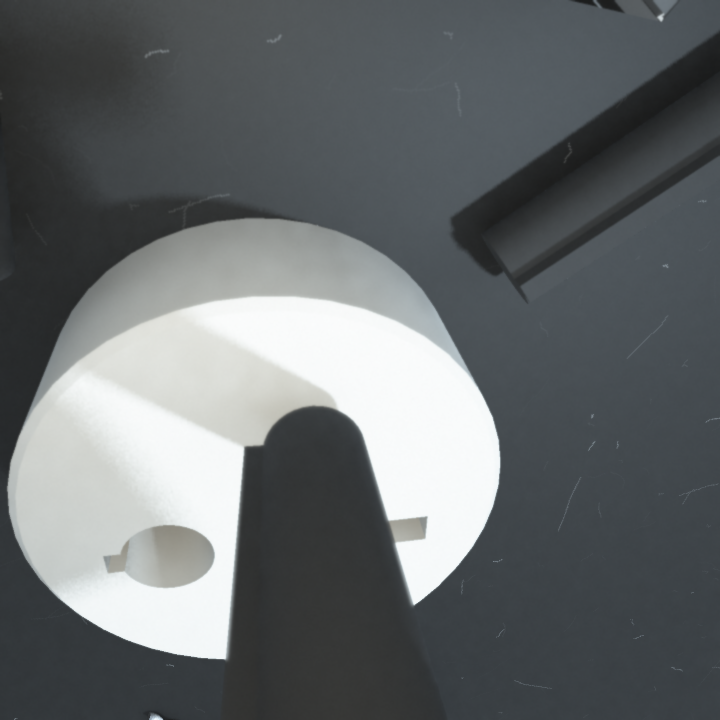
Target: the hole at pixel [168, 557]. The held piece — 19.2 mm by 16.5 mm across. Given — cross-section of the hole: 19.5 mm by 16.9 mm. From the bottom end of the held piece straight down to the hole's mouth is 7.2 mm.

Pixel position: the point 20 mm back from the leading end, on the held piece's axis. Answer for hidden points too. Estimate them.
(323, 523)

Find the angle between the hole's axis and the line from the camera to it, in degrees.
49°

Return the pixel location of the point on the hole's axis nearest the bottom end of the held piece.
(165, 590)

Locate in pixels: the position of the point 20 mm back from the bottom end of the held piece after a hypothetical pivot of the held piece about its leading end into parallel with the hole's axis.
(331, 551)

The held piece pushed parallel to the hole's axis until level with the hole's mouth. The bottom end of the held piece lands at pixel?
(309, 425)

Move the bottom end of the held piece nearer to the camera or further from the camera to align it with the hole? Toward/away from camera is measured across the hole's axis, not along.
further

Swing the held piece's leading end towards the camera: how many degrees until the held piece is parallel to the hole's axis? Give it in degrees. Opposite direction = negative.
14

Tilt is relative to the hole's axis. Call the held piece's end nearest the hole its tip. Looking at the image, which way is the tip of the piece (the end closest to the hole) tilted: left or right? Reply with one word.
right

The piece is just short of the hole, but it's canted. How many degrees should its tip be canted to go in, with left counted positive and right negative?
+3°
